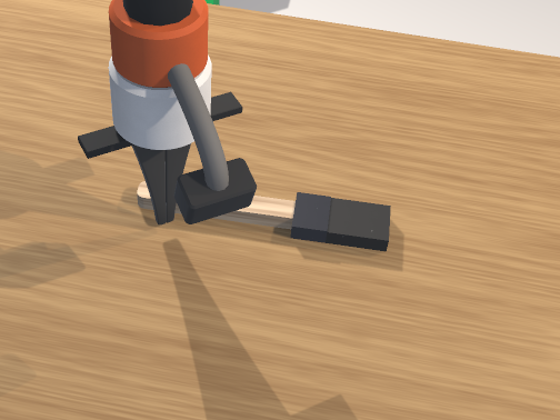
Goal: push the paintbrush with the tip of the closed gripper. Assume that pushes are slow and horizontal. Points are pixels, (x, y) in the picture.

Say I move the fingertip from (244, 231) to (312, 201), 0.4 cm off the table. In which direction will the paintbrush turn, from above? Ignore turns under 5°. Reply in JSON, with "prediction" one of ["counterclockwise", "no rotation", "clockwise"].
{"prediction": "no rotation"}
